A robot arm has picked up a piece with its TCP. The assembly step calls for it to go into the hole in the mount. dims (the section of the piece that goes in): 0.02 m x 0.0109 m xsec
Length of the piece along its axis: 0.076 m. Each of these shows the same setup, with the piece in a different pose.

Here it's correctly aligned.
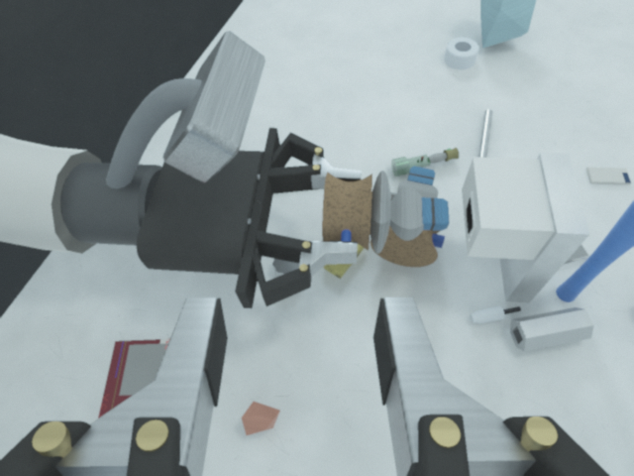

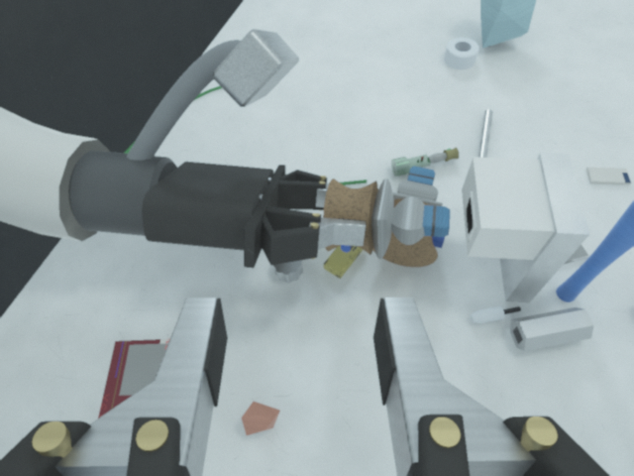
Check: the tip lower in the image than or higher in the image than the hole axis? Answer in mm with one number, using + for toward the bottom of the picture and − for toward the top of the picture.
4.4
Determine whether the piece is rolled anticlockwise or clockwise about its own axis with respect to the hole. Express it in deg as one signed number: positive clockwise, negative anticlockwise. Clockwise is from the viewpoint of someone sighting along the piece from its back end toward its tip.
-12
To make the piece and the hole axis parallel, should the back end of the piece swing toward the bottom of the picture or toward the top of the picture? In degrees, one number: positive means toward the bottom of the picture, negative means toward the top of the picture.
1
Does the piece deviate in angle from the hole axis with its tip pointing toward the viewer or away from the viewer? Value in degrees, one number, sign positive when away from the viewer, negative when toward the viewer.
-8
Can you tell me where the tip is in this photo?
(449, 222)

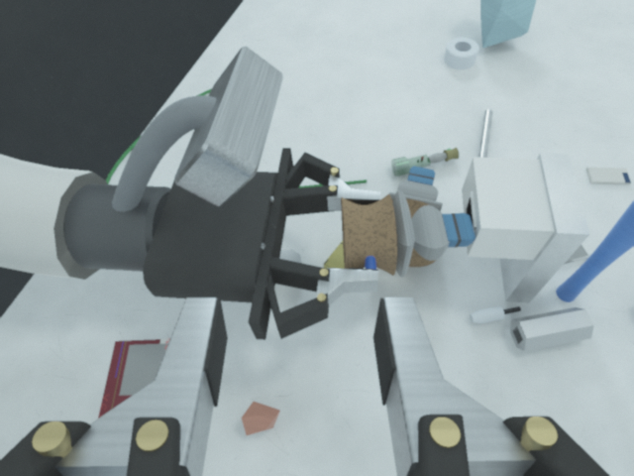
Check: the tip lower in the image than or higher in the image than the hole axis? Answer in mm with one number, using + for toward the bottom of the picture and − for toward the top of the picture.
8.2
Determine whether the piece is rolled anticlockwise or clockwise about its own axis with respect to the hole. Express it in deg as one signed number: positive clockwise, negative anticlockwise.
-2
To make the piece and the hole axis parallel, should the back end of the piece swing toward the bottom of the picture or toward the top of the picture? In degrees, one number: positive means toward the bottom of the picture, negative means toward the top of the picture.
-6
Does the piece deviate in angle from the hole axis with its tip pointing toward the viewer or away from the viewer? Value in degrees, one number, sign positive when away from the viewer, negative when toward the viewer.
4
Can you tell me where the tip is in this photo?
(470, 230)

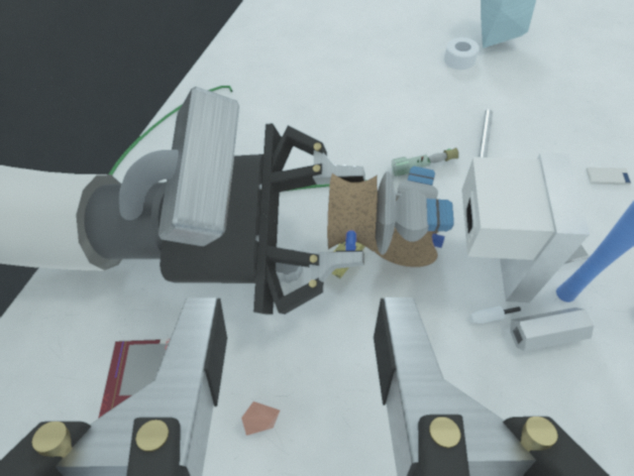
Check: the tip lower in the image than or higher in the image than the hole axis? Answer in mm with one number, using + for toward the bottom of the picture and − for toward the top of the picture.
0.5
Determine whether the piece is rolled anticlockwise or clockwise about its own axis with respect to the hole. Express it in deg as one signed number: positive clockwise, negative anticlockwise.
0
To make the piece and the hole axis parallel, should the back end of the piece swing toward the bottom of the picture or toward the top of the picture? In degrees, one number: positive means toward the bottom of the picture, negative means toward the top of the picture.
0
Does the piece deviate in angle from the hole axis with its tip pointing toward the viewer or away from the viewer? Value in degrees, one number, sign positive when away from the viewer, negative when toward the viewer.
0
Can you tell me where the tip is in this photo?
(452, 216)

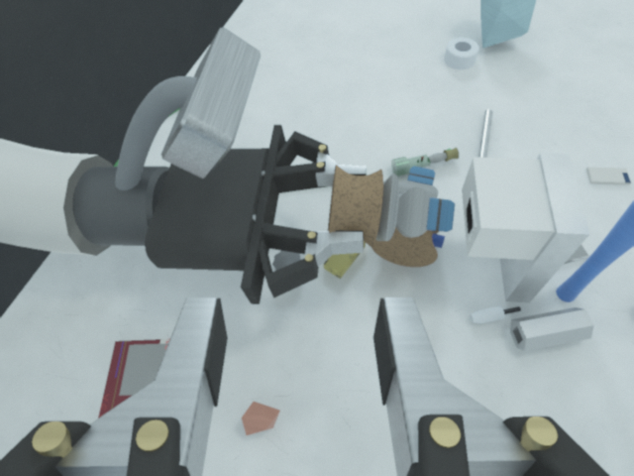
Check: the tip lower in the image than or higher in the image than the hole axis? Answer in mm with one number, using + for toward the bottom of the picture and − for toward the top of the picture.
0.6
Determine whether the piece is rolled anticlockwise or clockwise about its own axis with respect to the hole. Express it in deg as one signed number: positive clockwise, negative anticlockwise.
30
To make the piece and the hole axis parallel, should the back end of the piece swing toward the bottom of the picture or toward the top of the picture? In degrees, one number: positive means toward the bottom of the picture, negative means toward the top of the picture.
4
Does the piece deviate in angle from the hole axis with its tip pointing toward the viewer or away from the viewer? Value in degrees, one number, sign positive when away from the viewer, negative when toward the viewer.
6
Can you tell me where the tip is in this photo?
(451, 216)

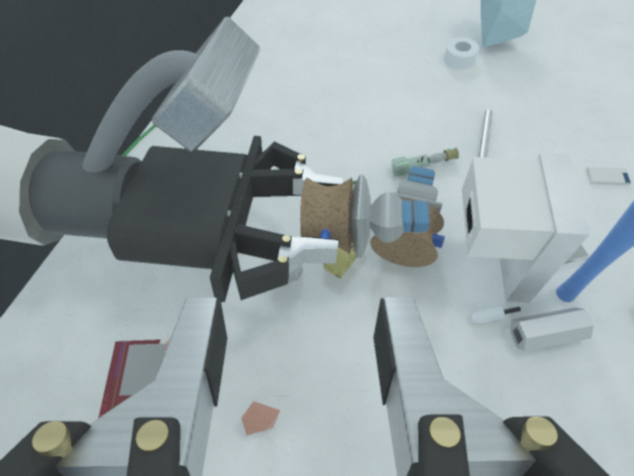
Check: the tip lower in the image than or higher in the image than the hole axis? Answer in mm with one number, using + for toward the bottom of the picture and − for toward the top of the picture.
1.7
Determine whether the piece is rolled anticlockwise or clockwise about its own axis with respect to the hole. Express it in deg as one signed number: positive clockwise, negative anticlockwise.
-10
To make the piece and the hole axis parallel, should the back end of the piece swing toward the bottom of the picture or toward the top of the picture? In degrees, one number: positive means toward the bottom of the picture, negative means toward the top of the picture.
-1
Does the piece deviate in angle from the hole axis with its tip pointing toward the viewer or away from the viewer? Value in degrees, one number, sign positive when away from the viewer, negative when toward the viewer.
-2
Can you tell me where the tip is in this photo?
(428, 217)

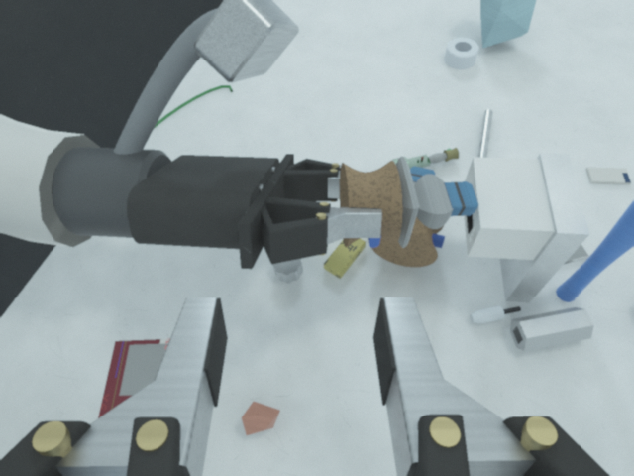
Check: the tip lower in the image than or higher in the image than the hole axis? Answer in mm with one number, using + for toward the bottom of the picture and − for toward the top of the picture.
-10.5
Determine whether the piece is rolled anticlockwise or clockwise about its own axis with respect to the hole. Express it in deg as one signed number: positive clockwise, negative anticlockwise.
-5
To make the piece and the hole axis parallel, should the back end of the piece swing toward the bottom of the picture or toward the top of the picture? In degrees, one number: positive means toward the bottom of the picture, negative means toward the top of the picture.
-5
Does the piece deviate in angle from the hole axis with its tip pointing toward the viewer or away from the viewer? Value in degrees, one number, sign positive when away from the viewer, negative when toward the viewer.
9
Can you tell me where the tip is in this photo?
(473, 199)

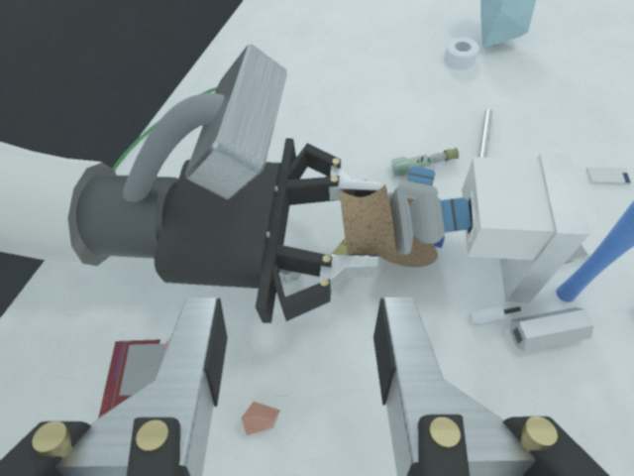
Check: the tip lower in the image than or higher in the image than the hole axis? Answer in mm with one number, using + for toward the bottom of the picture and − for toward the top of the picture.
-2.0
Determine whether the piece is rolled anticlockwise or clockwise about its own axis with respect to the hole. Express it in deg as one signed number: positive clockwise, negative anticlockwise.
30
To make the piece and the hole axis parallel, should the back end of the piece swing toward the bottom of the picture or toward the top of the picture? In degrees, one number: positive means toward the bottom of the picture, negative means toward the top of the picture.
-10
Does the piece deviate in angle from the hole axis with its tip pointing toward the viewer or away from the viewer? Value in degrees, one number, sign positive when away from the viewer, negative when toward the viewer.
1
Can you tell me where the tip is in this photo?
(467, 213)
